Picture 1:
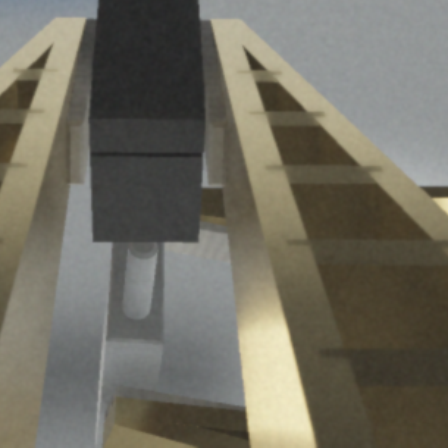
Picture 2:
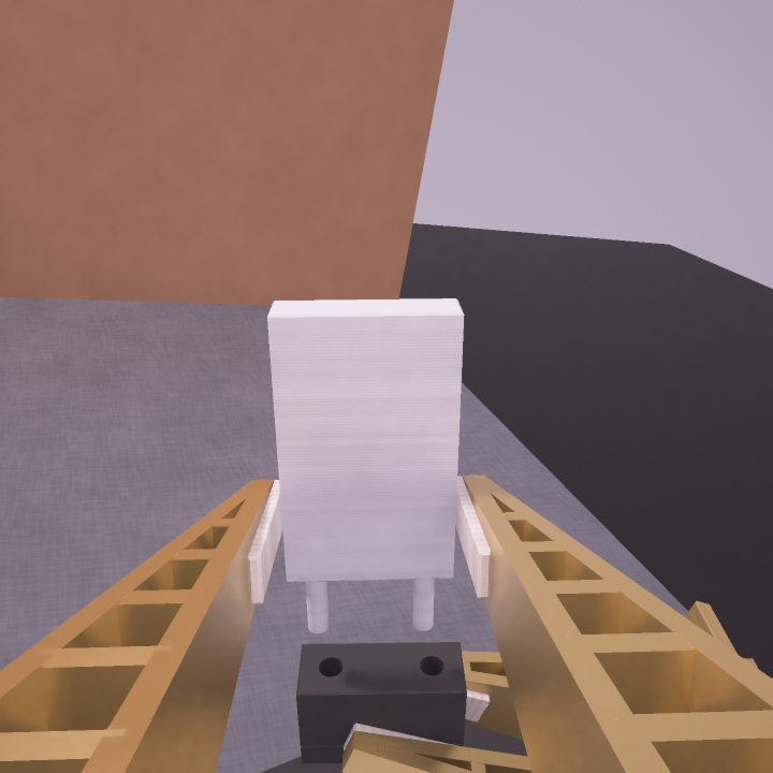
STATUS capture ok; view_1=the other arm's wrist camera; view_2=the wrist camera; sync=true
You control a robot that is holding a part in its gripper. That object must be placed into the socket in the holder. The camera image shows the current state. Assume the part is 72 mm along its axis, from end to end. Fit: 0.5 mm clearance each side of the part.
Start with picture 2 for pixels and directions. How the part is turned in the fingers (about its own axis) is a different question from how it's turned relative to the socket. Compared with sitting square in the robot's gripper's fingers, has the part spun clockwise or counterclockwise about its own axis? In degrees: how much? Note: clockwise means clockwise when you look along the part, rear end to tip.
0 degrees
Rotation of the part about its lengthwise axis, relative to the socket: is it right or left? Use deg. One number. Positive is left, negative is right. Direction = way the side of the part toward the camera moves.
-1
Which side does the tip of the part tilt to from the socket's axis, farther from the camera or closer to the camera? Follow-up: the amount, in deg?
closer, 4 degrees
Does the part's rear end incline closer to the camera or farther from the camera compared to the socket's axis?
farther
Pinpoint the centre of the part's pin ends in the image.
[370, 627]
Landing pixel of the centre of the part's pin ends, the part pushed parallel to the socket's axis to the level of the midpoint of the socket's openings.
[371, 666]
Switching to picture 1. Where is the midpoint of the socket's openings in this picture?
[146, 142]
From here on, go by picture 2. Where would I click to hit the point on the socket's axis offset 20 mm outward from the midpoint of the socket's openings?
[381, 599]
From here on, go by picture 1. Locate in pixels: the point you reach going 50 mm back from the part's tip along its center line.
[125, 368]
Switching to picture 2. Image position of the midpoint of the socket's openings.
[381, 666]
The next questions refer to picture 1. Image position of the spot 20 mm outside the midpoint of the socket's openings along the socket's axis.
[145, 230]
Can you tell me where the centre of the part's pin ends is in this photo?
[145, 185]
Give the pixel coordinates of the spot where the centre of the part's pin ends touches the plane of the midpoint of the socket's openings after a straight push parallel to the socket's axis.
[146, 131]
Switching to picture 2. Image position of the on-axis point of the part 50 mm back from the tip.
[367, 419]
